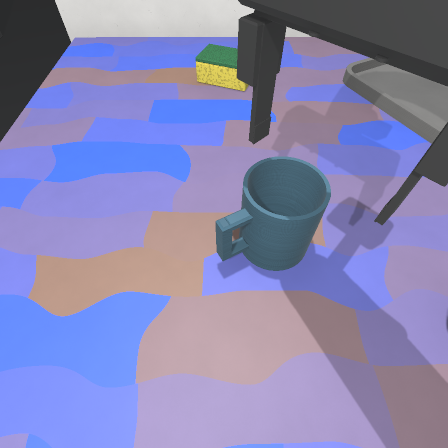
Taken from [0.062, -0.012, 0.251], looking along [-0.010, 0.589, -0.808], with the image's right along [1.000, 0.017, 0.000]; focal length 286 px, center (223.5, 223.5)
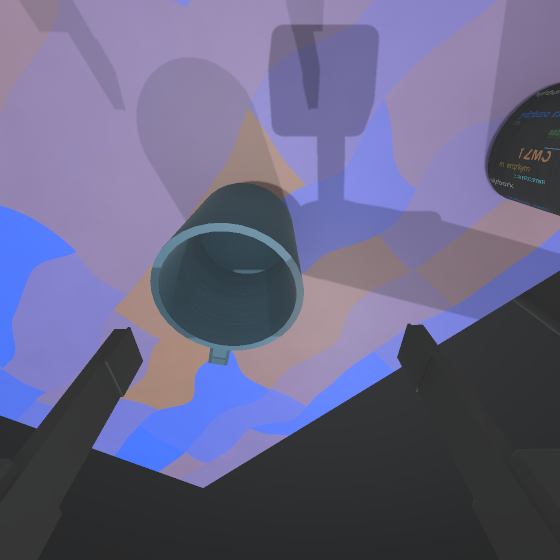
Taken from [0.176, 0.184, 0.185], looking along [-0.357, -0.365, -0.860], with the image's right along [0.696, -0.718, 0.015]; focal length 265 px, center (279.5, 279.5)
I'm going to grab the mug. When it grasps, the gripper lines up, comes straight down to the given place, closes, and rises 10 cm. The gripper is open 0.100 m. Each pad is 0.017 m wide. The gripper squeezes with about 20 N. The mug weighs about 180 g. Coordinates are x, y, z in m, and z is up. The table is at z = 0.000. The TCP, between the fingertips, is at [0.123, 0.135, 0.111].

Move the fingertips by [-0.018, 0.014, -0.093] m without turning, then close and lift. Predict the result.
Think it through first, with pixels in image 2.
Open fingertips: [166, 250] and [312, 249]
Their height above the table: 0.018 m
Way in: clear.
The fingers overlap it by 0.064 m from their tips.
Width at the pads: 0.070 m
Once gripped, the pads press on it head-on.
Weight: about 180 g
Center of mass: [238, 262], 0.001 m horizontally from the middle of where it's gripped
The pads can hold that.
Answer: It's held firmly, and lifts cleanly.
